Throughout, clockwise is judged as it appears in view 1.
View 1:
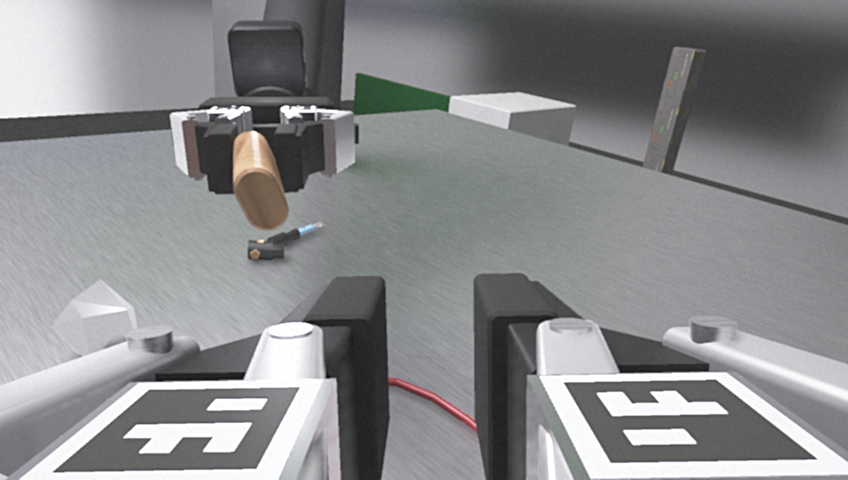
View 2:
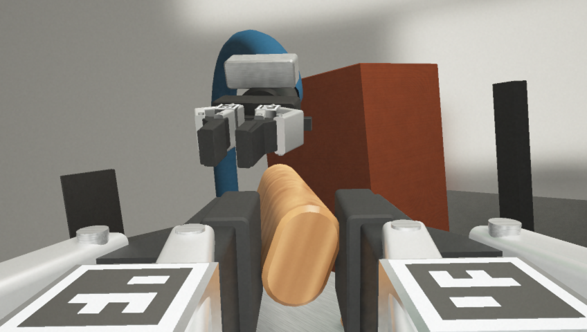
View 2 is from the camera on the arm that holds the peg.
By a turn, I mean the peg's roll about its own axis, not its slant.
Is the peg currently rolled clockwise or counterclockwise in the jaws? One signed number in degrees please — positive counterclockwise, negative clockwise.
20
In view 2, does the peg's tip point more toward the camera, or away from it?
away
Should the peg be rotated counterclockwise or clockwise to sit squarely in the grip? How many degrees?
clockwise, 20°
